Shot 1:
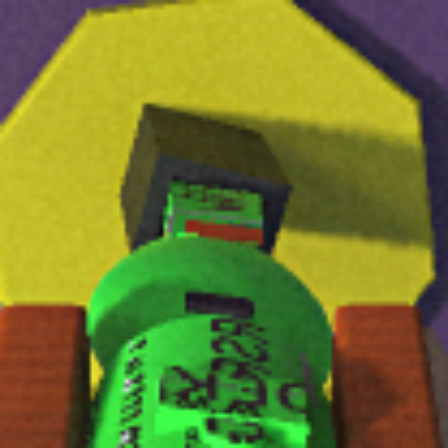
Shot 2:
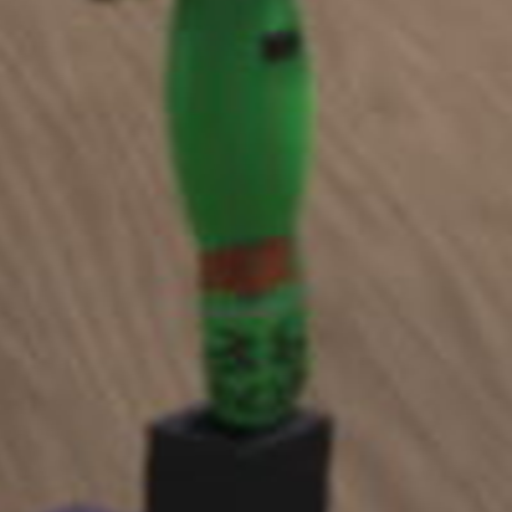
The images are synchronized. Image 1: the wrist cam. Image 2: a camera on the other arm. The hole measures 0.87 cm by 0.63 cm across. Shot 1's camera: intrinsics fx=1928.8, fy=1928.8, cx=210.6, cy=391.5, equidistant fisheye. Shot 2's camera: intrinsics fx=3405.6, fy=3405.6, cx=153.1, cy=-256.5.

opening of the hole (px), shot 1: (211, 222)
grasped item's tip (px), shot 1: (210, 205)
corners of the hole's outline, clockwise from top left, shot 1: (173, 177), (267, 201), (248, 266), (155, 244)
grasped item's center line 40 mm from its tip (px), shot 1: (210, 414)
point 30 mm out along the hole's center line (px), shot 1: (244, 315)
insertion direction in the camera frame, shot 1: [-0.08, -0.31, 0.95]
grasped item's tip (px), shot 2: (260, 416)
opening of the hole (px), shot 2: (240, 419)
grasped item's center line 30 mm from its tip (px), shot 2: (236, 50)
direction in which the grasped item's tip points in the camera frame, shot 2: [0.06, 1.00, 0.03]
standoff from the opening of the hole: 0.6 mm
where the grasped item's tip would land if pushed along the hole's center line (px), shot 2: (259, 423)
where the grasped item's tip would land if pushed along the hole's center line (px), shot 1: (210, 204)
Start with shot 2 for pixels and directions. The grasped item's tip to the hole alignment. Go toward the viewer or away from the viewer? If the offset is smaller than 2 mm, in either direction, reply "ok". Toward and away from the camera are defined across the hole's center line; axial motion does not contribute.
ok
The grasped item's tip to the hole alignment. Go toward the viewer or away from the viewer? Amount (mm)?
away, 0.6 mm
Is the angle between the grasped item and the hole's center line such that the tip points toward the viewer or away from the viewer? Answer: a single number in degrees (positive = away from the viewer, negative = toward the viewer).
-7.4
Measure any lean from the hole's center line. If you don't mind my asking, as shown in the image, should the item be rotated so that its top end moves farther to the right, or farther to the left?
Its top end should move 6.3° farther to the right.
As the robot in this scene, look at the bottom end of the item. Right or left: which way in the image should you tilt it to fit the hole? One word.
left
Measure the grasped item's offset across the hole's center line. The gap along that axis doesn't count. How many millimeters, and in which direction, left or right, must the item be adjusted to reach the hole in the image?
1.6 mm, left
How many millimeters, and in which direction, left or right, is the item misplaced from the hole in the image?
1.6 mm, right
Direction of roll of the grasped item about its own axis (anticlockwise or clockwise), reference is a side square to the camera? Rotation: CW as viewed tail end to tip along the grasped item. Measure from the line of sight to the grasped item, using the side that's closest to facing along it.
clockwise
